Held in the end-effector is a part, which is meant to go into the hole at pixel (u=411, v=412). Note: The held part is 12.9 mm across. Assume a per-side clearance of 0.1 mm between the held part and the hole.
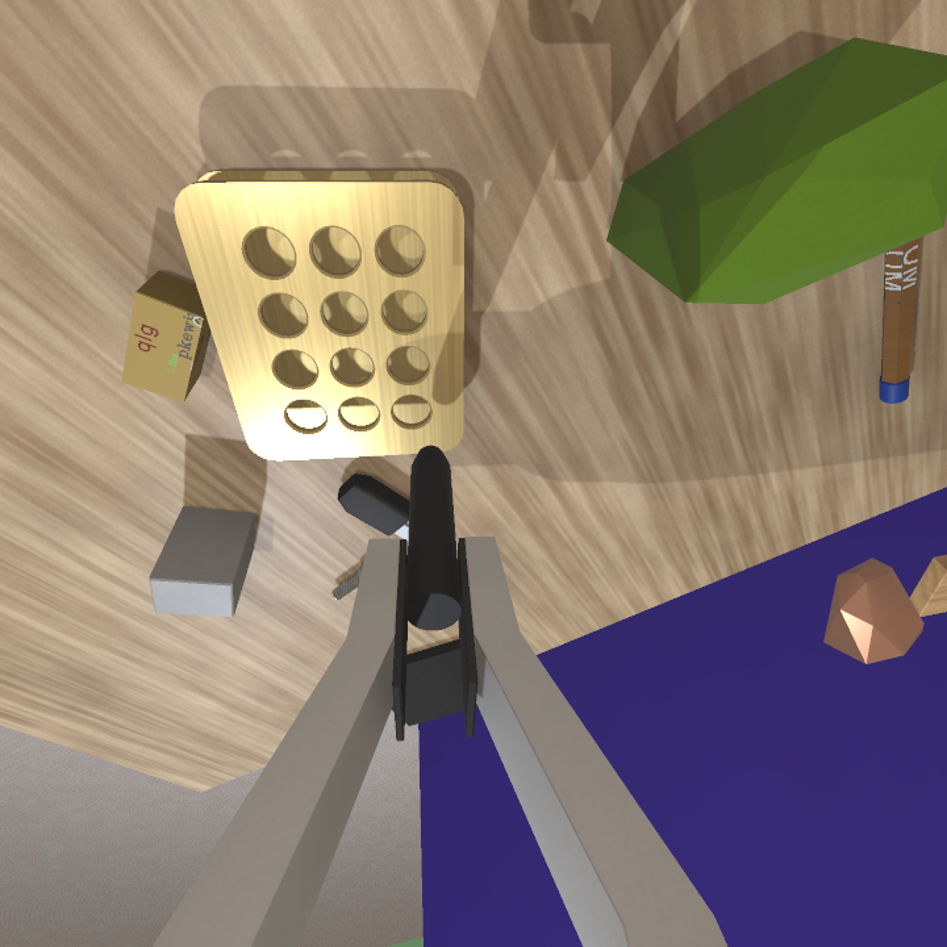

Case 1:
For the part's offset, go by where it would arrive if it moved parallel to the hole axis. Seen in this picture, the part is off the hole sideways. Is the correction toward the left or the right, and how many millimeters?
Toward the left, 5.7 mm

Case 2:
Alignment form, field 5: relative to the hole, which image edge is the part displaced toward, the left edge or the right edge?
Right edge

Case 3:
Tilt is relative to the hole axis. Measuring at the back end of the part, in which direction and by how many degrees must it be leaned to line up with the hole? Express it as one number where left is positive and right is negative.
-2°

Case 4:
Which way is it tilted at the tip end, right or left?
right

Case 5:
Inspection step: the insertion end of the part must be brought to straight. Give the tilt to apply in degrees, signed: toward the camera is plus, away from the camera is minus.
5°

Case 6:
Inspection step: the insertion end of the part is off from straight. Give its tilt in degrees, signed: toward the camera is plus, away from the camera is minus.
-5°

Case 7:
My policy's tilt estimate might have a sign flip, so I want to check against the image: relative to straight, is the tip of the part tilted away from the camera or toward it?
The tip is tilted away from the camera.

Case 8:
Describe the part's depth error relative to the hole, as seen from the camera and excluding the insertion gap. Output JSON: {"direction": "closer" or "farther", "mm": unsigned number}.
{"direction": "farther", "mm": 8.0}

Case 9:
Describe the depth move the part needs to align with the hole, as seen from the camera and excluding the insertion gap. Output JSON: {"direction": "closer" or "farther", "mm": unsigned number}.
{"direction": "closer", "mm": 8.0}
